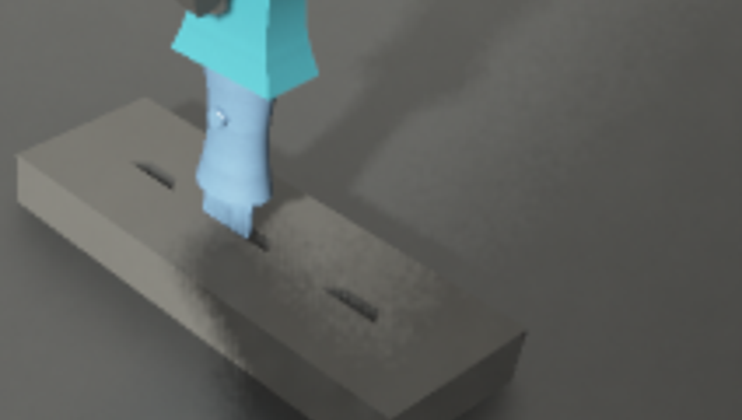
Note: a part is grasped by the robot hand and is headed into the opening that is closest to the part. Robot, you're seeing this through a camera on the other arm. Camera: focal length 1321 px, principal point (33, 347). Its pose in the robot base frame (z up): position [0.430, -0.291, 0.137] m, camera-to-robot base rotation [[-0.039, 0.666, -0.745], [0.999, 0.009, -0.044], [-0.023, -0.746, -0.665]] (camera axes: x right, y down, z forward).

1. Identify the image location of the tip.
(231, 221)
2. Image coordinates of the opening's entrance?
(249, 233)
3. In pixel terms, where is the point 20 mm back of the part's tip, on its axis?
(239, 113)
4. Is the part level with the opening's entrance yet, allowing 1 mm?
yes
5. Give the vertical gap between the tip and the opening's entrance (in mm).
0.2
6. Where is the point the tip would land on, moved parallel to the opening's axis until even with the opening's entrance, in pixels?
(231, 223)
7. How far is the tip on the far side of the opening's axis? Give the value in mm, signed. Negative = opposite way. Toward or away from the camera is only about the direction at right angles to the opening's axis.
2.4
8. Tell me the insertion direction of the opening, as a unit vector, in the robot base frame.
[0.00, 0.00, -1.00]
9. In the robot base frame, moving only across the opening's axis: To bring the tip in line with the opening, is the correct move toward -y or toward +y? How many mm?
2.7 mm +y
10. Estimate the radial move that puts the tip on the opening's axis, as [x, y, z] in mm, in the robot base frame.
[2.8, 2.7, 0.0]
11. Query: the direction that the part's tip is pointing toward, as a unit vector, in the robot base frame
[0.00, 0.02, -1.00]
